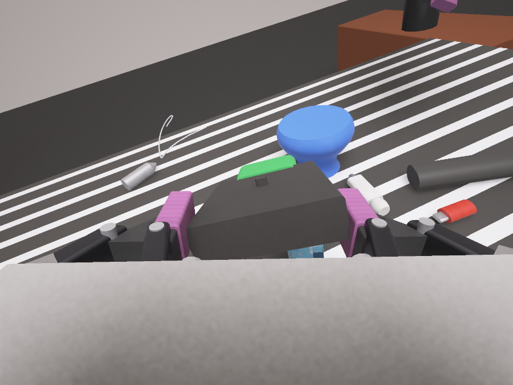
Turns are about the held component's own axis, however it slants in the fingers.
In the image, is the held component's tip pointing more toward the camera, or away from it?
Away

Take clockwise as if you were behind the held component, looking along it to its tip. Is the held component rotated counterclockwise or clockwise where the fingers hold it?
Counterclockwise

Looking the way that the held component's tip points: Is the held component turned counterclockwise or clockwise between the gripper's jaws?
Counterclockwise

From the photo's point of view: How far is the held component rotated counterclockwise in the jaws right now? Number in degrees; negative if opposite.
15

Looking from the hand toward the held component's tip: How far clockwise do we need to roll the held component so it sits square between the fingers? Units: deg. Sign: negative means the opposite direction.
15
